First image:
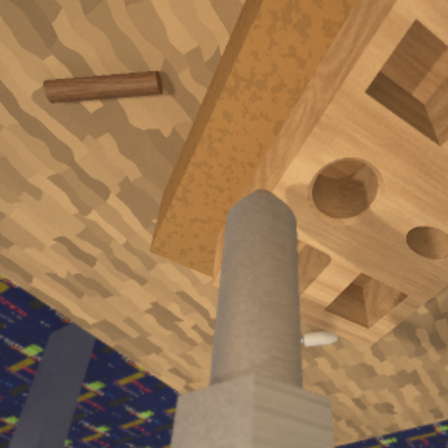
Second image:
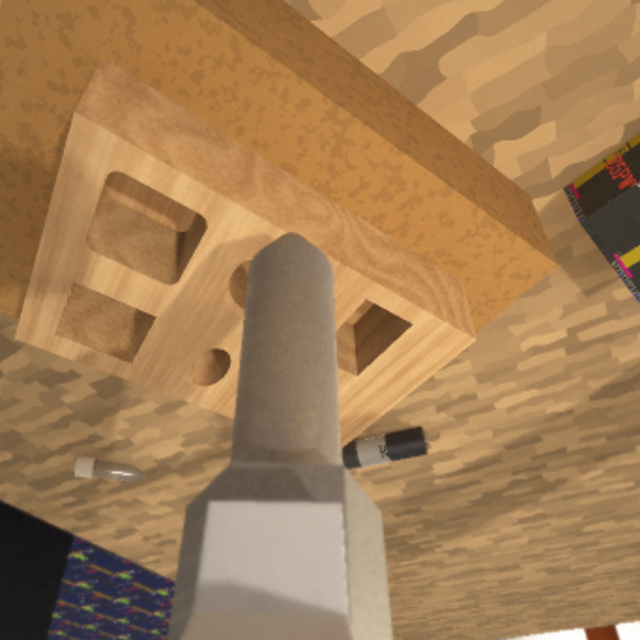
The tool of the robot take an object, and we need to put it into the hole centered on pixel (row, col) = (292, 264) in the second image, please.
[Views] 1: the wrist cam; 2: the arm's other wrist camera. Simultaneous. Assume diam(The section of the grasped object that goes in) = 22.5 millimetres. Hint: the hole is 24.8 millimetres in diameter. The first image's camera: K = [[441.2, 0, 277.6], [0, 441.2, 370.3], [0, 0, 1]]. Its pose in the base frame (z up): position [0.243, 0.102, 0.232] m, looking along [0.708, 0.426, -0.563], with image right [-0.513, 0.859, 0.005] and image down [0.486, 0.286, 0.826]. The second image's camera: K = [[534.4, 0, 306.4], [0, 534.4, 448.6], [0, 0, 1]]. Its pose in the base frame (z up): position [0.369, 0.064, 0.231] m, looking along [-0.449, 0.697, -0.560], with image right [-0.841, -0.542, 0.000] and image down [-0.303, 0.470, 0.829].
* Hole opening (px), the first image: [345, 194]
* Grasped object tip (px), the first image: [262, 200]
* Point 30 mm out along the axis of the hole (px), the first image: [353, 247]
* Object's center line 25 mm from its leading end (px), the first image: [260, 250]
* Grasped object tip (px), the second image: [291, 246]
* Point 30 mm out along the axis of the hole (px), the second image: [260, 356]
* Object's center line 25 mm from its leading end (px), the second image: [290, 306]
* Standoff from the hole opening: 17.0 mm
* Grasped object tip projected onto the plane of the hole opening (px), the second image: [292, 210]
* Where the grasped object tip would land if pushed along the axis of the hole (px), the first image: [263, 171]

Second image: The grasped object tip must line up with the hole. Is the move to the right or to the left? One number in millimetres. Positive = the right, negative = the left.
-7.6

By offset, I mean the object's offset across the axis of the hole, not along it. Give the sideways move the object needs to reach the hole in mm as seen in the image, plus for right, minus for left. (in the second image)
-7.6 mm

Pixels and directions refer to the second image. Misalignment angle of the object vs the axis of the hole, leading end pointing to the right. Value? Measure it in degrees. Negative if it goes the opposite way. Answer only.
0

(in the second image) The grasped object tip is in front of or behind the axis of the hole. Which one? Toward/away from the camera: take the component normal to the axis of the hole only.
In front

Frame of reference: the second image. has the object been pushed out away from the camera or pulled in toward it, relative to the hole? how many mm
pulled in toward the camera, 31.1 mm

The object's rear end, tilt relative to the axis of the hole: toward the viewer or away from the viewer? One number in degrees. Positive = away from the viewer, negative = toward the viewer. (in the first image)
0

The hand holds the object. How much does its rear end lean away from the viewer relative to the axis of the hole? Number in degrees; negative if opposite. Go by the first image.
0
